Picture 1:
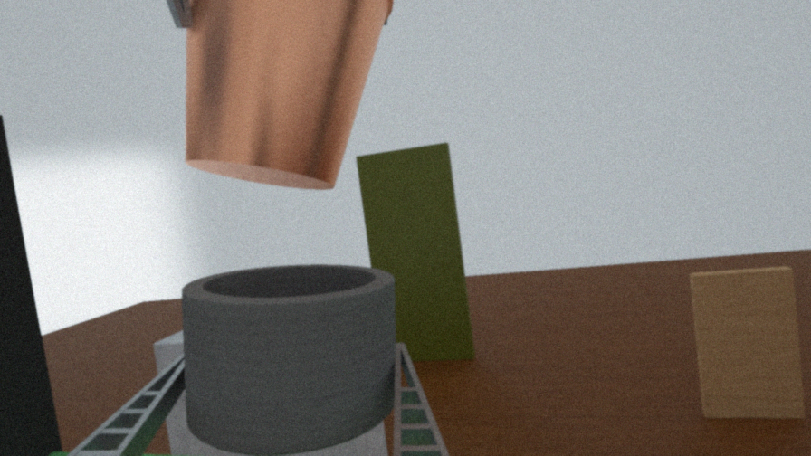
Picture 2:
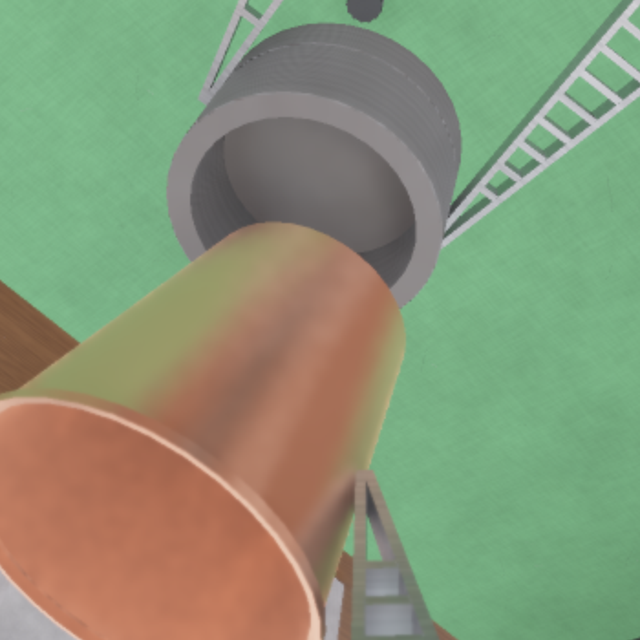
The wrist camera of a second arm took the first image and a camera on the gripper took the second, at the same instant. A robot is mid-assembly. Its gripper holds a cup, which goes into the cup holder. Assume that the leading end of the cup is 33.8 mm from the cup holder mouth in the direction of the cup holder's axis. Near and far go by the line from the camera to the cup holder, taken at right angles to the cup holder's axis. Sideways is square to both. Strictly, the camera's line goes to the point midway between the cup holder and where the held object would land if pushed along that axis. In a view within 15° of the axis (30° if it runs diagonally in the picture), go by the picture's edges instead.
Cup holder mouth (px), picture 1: (292, 279)
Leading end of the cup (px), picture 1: (262, 176)
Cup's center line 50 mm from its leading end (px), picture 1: (286, 24)
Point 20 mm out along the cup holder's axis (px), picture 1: (291, 218)
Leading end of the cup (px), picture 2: (303, 315)
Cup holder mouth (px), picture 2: (301, 220)
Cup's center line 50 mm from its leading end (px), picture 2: (175, 493)
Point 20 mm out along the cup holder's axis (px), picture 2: (279, 270)
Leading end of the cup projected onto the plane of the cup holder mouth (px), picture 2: (338, 226)
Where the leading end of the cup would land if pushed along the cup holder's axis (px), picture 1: (265, 282)
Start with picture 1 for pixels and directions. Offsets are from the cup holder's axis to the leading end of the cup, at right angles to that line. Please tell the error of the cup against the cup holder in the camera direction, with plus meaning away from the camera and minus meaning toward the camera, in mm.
-3 mm
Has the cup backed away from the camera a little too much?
No
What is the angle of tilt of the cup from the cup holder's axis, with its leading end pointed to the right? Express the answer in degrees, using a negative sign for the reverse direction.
-10
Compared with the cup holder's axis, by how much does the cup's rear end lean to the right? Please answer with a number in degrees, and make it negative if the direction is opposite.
10
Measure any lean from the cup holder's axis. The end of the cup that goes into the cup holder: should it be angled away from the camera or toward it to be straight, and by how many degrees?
Away from the camera, 5°
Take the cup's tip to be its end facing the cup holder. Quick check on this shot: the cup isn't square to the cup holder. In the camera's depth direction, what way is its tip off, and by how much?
Toward the camera, 5°
